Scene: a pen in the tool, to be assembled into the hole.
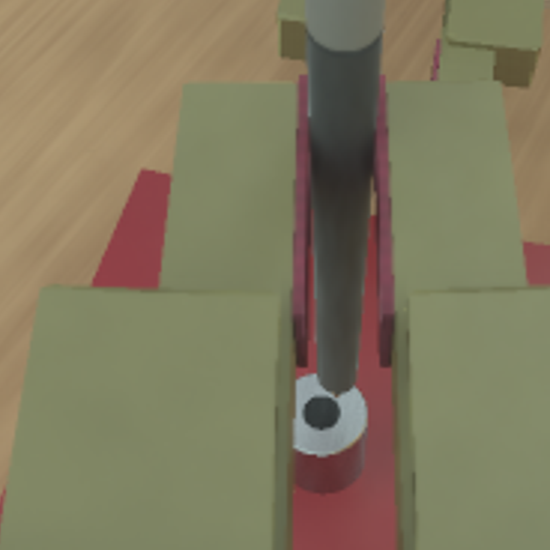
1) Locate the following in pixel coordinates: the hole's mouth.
(321, 412)
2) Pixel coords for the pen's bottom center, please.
(336, 396)
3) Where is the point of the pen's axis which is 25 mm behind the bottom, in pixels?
(337, 358)
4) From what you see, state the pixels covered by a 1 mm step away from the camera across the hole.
4.3
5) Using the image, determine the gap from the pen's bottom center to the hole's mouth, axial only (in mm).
9.8
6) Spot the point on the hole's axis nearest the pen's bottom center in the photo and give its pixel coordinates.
(320, 394)
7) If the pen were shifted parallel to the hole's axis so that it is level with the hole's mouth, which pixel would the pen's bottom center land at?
(337, 414)
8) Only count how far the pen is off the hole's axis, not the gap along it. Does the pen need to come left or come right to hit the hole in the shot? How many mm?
Left, 3.2 mm
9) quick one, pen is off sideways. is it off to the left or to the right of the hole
to the right
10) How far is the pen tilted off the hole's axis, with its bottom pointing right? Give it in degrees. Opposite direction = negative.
-1
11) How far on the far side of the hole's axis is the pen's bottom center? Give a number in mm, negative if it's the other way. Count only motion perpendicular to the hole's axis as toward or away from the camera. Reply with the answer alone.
-0.6
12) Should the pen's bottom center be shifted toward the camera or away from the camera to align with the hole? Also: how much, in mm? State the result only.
0.6 mm away
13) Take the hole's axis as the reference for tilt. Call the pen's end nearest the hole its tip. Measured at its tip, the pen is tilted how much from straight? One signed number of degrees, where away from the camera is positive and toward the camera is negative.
+7°
